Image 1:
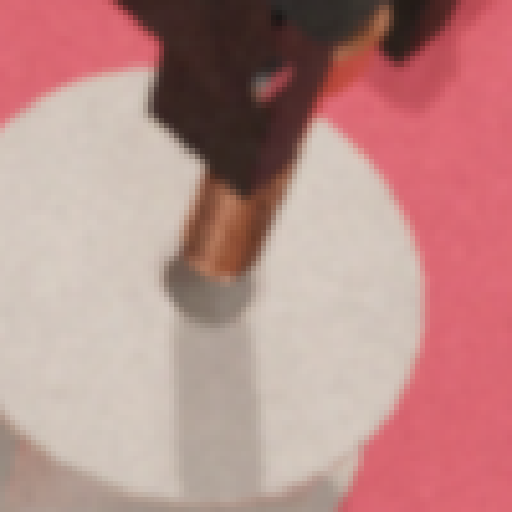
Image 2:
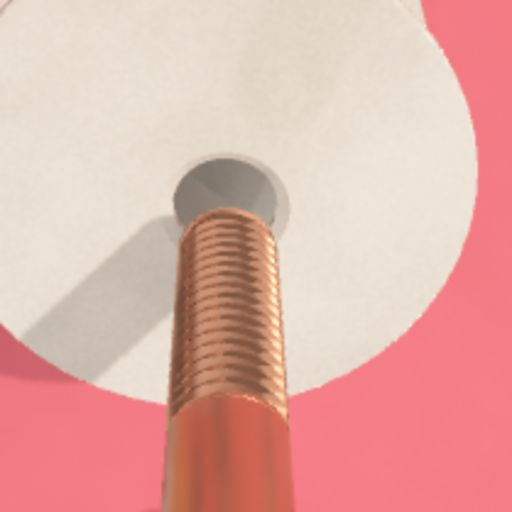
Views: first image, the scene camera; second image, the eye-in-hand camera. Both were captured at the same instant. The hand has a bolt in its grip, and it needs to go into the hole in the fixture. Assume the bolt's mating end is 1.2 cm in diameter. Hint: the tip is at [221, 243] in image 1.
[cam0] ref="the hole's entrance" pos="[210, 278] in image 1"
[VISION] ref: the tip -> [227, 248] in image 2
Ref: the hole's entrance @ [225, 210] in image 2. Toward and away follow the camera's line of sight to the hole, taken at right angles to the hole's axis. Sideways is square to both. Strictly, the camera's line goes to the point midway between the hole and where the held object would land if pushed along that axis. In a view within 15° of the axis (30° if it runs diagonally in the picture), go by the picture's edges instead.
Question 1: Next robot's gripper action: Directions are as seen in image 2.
It's lined up and straight, so slide it straight in.
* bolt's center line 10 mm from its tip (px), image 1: [233, 209]
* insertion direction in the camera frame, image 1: [-0.04, 0.52, 0.85]
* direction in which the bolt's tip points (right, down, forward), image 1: [-0.04, 0.52, 0.85]
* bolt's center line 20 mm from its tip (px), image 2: [227, 355]
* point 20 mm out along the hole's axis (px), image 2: [224, 303]
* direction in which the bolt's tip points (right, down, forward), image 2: [0.00, -0.34, 0.94]
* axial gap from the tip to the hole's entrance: 9.7 mm
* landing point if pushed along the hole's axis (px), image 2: [227, 206]
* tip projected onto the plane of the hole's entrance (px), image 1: [209, 274]
